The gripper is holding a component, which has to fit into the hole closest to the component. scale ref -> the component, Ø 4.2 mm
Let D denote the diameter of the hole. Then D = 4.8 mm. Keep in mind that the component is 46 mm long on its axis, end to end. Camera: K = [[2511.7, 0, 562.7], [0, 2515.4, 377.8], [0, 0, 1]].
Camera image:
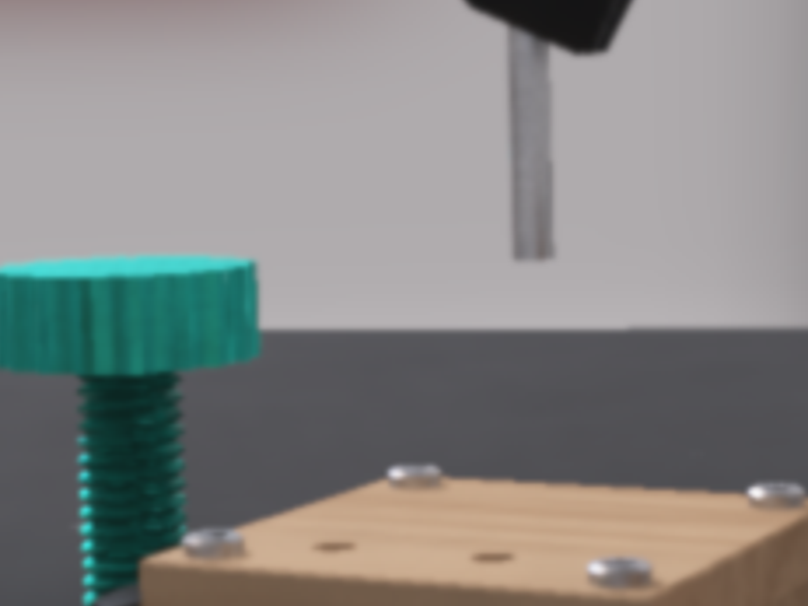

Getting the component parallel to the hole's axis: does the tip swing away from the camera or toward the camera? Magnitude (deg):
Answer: 0°
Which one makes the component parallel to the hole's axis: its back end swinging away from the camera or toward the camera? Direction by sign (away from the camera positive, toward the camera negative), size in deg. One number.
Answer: 0
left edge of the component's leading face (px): (512, 259)
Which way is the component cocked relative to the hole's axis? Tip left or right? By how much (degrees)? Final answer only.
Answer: 0°
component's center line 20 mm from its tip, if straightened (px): (528, 57)
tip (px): (532, 259)
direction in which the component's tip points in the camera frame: [0.02, 0.99, 0.12]
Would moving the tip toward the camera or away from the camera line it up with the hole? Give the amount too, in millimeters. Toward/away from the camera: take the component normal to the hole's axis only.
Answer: away, 1 mm
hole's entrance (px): (493, 557)
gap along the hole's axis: 30 mm
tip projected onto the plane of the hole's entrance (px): (539, 558)
